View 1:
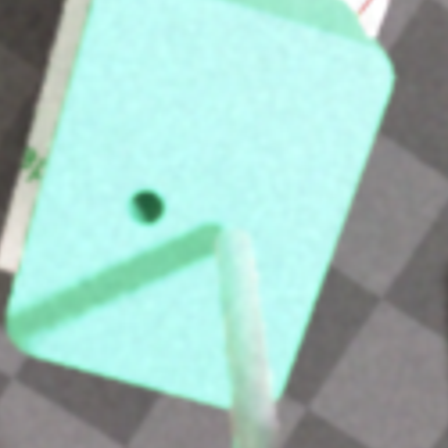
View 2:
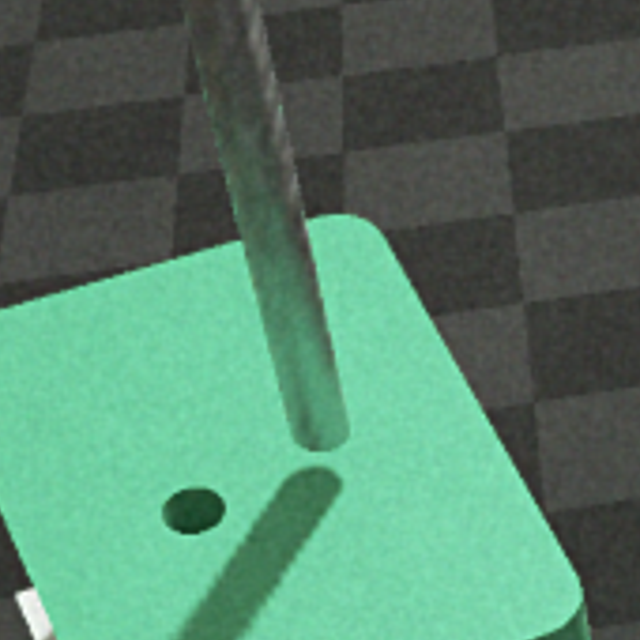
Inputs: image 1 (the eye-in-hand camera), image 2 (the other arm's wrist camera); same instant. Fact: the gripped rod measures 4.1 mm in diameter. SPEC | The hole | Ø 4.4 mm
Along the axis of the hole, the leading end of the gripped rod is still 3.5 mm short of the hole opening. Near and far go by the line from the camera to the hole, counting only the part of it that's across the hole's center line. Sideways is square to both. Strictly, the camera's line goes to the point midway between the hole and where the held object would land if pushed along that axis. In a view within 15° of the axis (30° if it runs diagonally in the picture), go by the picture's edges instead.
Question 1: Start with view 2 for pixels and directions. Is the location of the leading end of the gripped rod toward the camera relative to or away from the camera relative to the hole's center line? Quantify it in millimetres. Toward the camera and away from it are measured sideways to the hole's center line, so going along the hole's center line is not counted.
1 mm away
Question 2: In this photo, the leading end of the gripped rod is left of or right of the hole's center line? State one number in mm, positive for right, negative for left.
10
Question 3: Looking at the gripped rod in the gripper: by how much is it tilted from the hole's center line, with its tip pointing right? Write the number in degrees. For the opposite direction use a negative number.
-2
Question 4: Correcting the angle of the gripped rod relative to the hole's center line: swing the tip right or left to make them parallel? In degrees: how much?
2 degrees right
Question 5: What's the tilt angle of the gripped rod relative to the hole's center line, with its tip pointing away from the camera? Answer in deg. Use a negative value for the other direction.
5
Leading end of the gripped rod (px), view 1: (232, 242)
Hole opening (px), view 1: (146, 207)
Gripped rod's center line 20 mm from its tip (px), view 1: (242, 324)
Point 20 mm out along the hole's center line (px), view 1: (146, 267)
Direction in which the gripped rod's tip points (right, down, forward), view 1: [-0.03, -0.51, 0.86]
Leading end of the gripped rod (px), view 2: (321, 432)
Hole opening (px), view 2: (193, 510)
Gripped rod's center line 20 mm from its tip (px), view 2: (275, 237)
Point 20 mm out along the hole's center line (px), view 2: (113, 307)
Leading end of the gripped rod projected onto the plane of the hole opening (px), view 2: (331, 465)
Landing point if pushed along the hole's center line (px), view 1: (230, 232)
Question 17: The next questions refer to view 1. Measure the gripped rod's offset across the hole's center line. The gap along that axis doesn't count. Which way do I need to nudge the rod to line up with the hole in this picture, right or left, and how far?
Left, 9 mm
